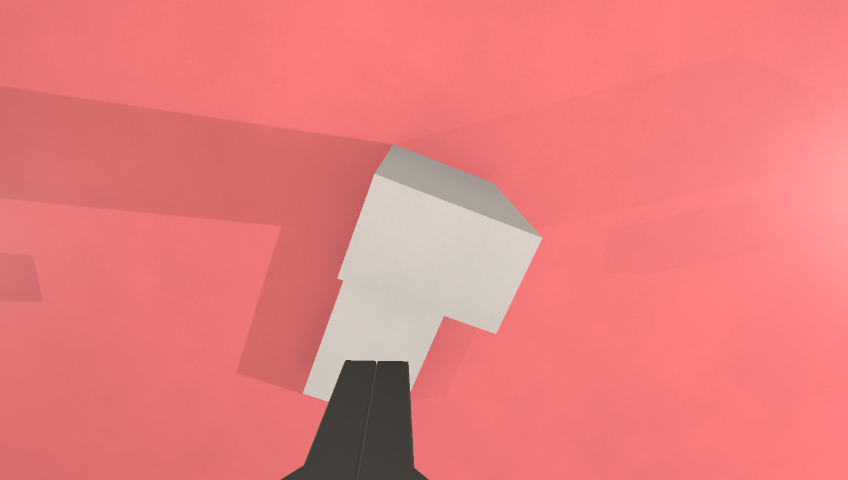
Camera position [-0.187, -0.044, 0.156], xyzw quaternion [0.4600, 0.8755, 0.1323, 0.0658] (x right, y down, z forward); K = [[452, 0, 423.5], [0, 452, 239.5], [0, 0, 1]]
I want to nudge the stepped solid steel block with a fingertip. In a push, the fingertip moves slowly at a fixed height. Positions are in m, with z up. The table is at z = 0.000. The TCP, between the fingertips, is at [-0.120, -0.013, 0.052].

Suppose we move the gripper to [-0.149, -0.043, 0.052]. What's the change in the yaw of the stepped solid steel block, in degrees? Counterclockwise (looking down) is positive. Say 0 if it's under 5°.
-11

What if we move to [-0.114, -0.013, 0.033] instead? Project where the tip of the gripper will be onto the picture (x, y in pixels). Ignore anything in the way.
[370, 365]

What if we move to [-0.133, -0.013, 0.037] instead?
[405, 323]

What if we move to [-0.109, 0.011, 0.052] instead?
[425, 455]

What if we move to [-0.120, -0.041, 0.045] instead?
[291, 318]
